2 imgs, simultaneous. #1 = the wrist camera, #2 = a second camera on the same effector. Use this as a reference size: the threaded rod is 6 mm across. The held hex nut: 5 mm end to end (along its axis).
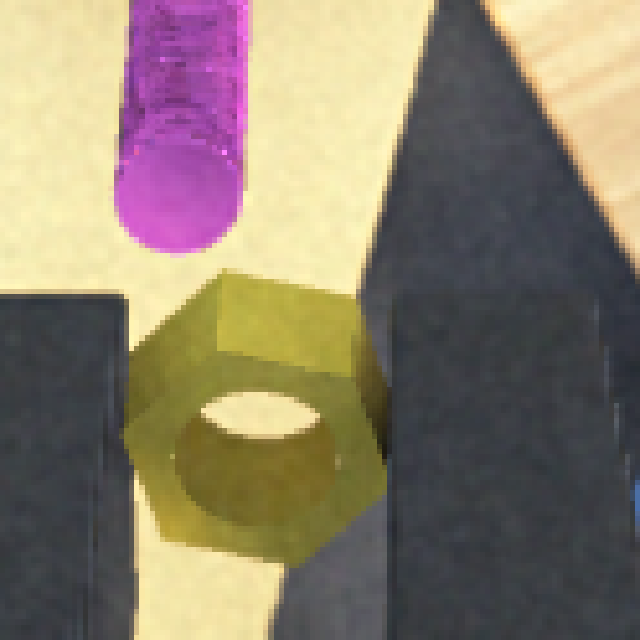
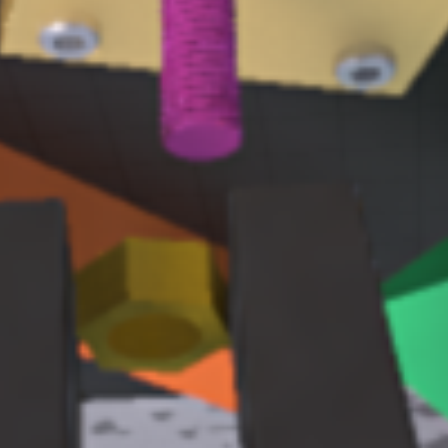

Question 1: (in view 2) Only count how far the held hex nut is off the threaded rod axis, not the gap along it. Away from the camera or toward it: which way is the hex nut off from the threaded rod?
toward
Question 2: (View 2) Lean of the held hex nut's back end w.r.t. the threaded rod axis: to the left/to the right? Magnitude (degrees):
Right, 2°
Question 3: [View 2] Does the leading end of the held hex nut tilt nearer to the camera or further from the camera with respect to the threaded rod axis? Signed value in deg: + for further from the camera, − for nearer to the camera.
7
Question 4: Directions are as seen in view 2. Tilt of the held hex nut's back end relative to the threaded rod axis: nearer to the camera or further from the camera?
Nearer
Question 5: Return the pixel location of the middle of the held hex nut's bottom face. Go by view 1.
(263, 371)
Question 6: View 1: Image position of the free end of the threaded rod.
(177, 197)
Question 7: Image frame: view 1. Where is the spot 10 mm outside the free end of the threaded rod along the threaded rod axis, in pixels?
(169, 324)
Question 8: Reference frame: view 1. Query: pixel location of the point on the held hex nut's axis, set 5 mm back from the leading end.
(257, 458)
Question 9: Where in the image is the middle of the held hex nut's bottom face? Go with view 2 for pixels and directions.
(151, 274)
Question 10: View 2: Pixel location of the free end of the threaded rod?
(201, 141)
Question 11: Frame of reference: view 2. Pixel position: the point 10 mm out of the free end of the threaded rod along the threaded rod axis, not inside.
(205, 264)
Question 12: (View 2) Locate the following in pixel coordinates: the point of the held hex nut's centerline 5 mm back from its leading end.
(154, 336)
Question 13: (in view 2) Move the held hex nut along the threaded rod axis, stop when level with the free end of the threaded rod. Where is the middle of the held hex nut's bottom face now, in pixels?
(149, 133)
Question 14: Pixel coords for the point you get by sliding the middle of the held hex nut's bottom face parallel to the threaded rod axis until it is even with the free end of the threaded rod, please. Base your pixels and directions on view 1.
(265, 225)
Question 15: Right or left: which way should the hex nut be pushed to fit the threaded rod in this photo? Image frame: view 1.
It should be pushed to the left.
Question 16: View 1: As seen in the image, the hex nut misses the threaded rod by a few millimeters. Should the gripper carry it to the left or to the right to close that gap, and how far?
To the left, 4 mm
